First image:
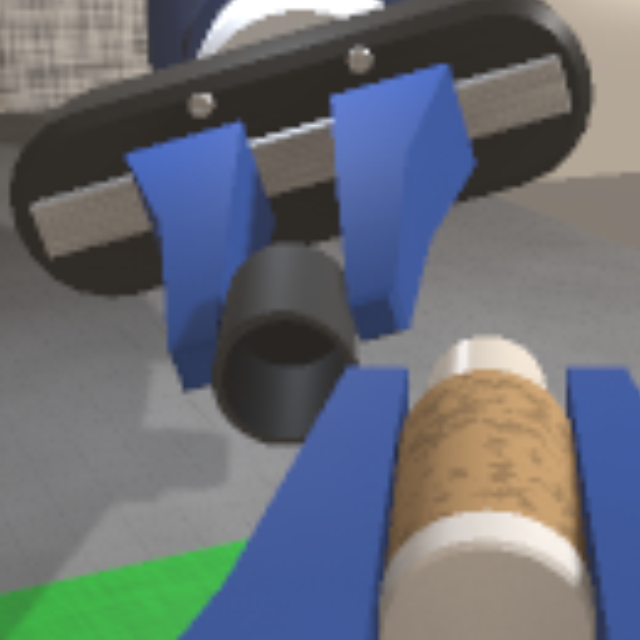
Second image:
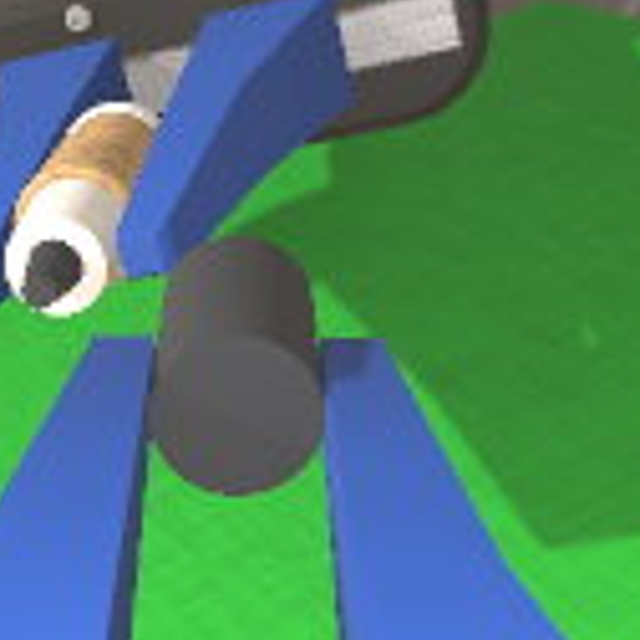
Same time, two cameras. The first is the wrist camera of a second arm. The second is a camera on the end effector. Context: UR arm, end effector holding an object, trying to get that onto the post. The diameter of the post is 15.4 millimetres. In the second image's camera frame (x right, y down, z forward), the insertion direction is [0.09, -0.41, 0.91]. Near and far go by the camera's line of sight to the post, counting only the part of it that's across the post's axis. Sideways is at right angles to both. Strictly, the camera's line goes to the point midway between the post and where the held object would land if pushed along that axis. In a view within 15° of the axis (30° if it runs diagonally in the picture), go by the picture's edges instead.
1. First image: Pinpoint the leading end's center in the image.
(285, 380)
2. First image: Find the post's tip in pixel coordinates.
(486, 358)
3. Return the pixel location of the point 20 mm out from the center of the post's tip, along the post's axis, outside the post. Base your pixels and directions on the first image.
(486, 300)
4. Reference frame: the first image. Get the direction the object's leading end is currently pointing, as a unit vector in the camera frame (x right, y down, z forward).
[0.10, 0.37, -0.92]
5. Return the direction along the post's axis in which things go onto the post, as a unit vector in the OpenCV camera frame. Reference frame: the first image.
[0.00, 0.42, -0.91]
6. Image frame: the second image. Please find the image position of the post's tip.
(38, 292)
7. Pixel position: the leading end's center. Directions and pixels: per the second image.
(238, 306)
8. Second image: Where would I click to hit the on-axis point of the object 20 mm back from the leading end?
(237, 374)
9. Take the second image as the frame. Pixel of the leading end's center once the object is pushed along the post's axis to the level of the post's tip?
(242, 292)
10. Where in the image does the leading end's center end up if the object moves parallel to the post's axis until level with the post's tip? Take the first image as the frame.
(280, 396)
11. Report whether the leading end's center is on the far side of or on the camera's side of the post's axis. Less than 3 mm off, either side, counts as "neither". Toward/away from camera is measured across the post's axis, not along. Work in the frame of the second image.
Camera's side
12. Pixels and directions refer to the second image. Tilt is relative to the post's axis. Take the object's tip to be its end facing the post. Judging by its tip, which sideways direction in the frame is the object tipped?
Left
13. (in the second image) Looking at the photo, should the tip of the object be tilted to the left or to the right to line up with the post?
To the right.
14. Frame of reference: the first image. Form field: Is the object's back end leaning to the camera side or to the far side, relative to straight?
The back end leans 3.5° to the far side.
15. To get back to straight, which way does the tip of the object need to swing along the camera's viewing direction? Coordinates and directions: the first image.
Away from the camera
